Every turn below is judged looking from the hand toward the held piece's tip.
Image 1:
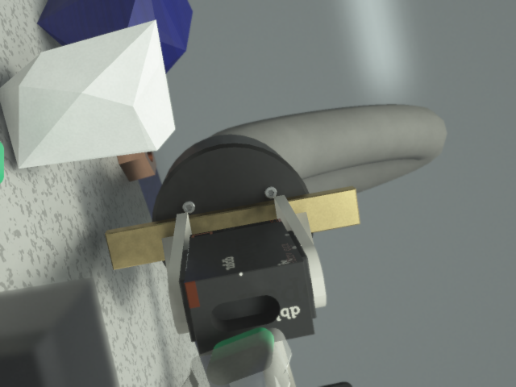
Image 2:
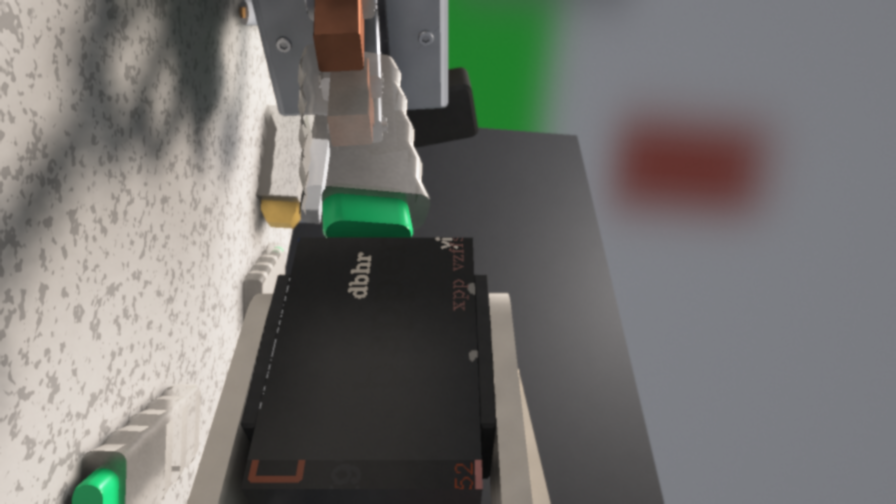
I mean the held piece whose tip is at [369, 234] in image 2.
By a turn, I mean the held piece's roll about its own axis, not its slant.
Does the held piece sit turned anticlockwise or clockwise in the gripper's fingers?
anticlockwise
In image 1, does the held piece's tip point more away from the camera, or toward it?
away
